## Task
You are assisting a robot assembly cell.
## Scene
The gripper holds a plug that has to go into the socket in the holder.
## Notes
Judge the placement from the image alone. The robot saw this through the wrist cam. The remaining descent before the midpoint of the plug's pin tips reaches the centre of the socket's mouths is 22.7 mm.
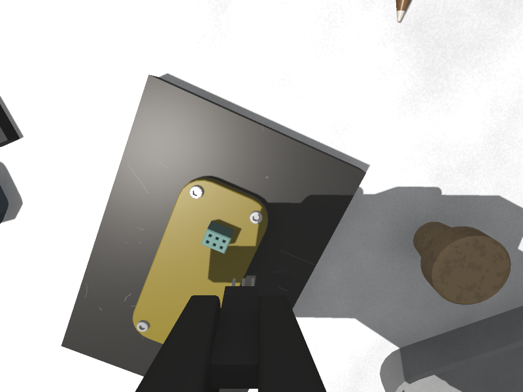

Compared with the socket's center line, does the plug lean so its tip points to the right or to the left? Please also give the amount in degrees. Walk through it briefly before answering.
Tip at (243, 283)
30 mm back along its center line: (235, 370)
If it were straight, that would be at (230, 368)
The difference has a component of 5.1 px to the right
At about 5.35 px/mm, that's 5.1 / 5.35 = 1.0 mm
Its rear end leans asin(1.0 / 30) = 2° that way, so its tip points to the left
=> left, 2°
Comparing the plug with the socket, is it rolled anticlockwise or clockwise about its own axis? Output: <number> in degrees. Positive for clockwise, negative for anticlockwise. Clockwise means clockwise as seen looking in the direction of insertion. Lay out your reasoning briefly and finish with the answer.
Across its tip, its midline runs from (233, 283) to (254, 283)
Matched to the socket, that would run from (233, 279) to (253, 287)
So it's rolled about 24° anticlockwise
=> -24
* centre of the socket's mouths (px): (215, 241)
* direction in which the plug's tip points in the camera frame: [0.00, -0.28, 0.96]
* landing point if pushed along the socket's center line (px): (249, 248)
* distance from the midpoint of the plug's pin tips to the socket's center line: 11.6 mm
